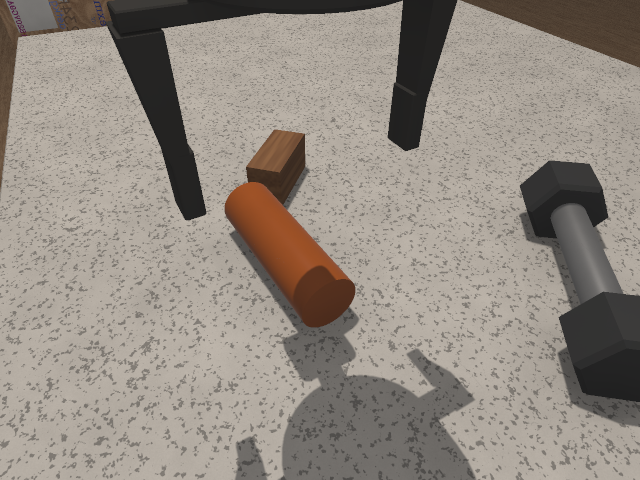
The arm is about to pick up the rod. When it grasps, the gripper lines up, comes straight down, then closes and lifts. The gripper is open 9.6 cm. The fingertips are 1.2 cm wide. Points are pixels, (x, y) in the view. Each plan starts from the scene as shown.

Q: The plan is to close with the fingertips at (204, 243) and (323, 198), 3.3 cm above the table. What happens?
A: It slips out of the fingers as they lift.

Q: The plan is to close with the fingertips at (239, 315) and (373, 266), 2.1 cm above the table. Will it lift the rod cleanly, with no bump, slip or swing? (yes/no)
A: yes

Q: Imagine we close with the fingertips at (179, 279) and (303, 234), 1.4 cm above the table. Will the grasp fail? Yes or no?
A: No

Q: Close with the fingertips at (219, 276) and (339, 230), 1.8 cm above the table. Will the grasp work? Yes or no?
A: Yes

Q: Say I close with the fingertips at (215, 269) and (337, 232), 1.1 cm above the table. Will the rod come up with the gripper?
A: Yes

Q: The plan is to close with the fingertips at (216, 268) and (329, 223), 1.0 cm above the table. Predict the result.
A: It's held firmly, and lifts cleanly.
